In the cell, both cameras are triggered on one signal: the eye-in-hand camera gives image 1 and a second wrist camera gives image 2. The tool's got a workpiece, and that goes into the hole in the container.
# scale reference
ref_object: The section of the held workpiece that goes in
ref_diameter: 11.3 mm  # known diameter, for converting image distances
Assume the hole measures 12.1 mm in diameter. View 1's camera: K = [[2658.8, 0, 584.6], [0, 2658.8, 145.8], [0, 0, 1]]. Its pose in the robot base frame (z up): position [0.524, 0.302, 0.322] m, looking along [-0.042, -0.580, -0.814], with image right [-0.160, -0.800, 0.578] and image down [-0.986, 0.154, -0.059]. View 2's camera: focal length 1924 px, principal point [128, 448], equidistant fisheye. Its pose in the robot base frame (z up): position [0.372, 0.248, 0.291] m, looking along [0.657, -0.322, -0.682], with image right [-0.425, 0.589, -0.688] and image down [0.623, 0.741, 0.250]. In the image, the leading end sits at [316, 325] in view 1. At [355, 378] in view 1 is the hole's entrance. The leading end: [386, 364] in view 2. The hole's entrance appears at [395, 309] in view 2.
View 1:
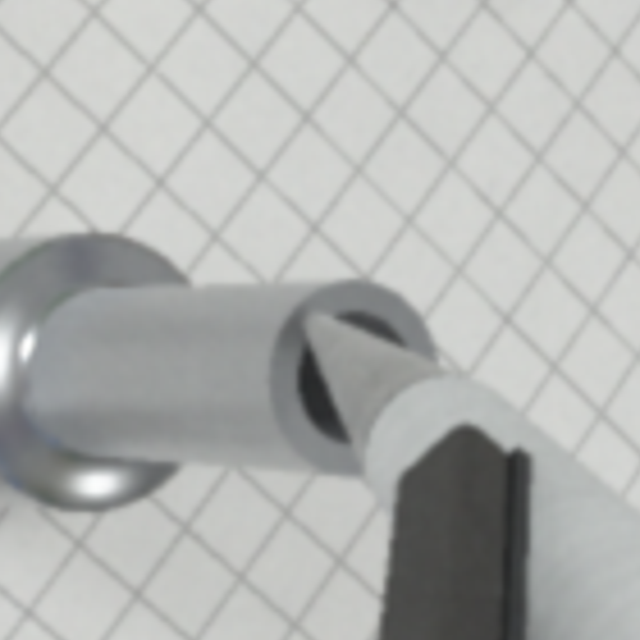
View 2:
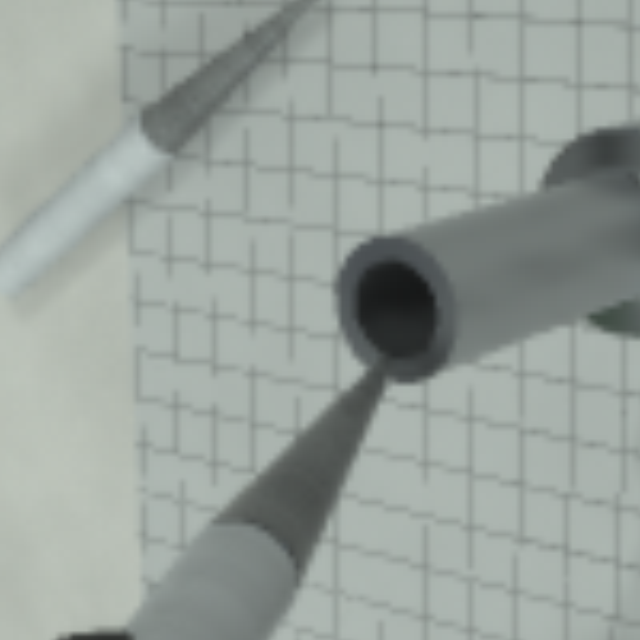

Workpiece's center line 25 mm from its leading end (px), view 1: [371, 380]
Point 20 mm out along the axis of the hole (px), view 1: [476, 381]
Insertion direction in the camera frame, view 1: [-0.58, 0.06, 0.81]
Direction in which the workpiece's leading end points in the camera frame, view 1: [-0.27, -0.11, 0.96]
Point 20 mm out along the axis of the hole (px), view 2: [289, 345]
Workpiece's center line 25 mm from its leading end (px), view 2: [324, 454]
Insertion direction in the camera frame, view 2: [0.69, -0.25, 0.68]
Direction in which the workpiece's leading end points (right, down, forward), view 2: [0.38, -0.42, 0.82]
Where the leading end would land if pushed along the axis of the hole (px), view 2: [390, 362]
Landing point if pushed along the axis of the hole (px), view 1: [311, 325]

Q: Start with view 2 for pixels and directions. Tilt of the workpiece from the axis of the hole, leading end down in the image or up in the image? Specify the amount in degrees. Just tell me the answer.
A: Up, 15.3 deg

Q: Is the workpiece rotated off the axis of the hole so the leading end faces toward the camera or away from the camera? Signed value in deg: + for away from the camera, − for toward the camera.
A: 15.8

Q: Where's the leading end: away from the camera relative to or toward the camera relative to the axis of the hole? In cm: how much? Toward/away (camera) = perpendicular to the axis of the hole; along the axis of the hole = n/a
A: Away, 0.34 cm

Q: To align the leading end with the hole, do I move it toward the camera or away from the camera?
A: Toward

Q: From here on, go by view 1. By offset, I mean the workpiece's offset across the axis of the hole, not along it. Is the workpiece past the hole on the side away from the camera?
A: No

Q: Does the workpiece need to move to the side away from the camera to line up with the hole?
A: Yes
